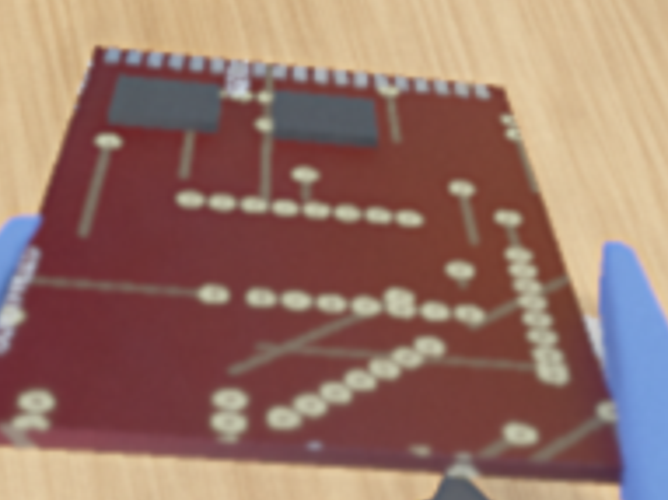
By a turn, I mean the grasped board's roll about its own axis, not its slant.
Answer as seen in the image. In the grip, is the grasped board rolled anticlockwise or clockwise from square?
Clockwise
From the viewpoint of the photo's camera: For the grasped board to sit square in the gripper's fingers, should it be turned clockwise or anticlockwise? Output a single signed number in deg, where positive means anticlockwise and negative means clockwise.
6
